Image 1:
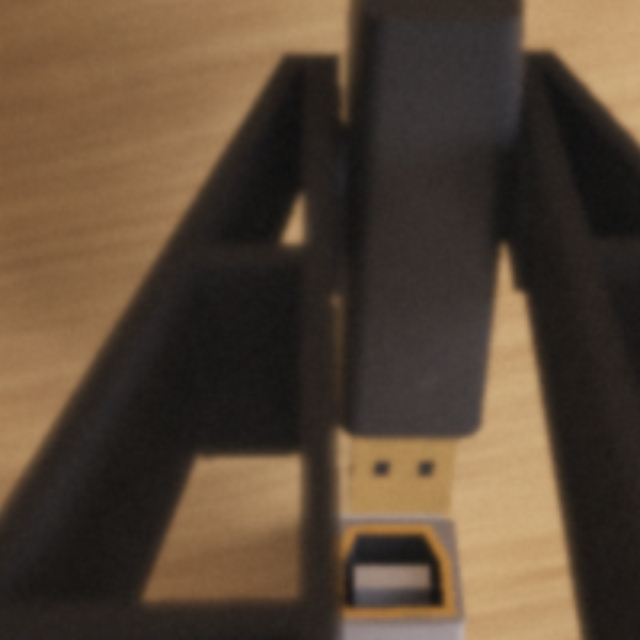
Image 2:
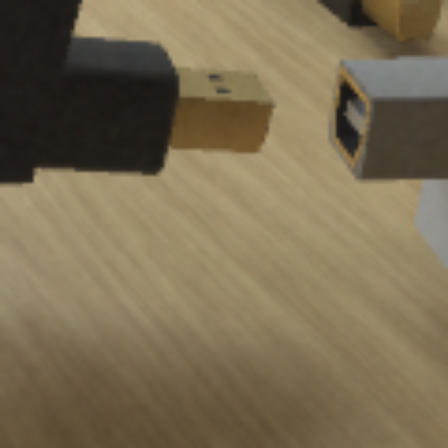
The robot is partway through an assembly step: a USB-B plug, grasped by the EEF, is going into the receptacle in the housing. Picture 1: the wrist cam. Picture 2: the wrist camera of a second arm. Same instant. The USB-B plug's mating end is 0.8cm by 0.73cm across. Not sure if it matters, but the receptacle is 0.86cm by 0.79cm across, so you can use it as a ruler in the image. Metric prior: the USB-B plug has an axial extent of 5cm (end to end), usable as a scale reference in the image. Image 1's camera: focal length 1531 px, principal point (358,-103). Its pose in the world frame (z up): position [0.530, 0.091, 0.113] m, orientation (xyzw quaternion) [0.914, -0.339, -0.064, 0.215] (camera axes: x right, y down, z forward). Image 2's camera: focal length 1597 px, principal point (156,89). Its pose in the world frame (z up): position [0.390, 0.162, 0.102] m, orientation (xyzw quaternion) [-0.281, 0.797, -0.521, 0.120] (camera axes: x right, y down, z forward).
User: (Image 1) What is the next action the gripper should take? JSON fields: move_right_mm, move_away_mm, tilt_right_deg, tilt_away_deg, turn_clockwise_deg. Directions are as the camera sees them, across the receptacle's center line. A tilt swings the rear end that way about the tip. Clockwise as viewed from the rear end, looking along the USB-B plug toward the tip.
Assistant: {"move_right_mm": -0.2, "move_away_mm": 0.7, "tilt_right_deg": -2, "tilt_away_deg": 4, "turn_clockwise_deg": 0}
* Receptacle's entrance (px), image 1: (392,569)
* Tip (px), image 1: (397,478)
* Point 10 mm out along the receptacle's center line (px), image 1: (395,485)
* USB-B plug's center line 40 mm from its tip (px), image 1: (427,93)
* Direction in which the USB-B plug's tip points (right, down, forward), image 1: [-0.04, 0.86, 0.50]
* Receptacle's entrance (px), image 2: (349,119)
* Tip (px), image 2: (259,115)
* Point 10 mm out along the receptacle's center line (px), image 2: (270,120)
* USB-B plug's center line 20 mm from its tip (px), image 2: (95,104)
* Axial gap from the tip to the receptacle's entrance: 11.4 mm
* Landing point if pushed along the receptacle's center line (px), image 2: (350,113)
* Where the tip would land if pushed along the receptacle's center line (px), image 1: (394,576)
